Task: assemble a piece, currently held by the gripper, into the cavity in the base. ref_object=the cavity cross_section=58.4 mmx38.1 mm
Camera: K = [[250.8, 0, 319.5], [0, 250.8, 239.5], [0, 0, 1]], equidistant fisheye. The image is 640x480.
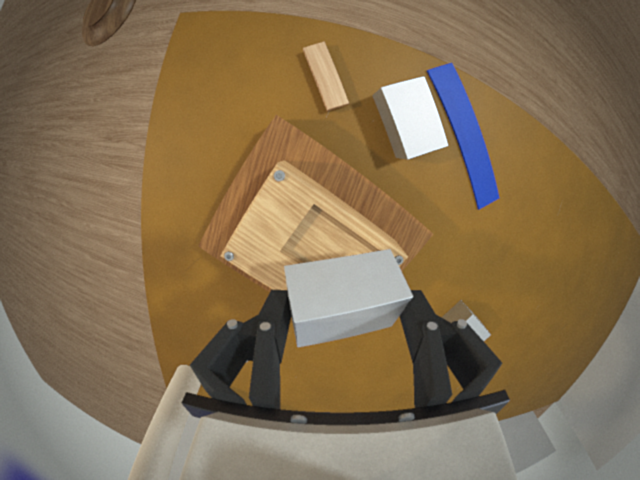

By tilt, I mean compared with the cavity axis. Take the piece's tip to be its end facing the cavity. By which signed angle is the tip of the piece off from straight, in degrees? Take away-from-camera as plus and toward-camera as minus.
-29.6°
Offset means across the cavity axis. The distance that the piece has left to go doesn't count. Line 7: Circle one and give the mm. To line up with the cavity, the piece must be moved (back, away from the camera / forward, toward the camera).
Forward, toward the camera, 5.0 mm
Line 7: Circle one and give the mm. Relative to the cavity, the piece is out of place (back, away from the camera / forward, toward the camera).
Back, away from the camera, 5.0 mm
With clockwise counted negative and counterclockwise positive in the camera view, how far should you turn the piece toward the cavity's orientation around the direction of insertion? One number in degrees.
-36.6°
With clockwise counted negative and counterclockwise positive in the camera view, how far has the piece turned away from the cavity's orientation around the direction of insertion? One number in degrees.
+36.6°
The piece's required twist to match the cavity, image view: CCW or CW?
CW
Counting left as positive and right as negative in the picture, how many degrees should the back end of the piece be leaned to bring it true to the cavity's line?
7.9°
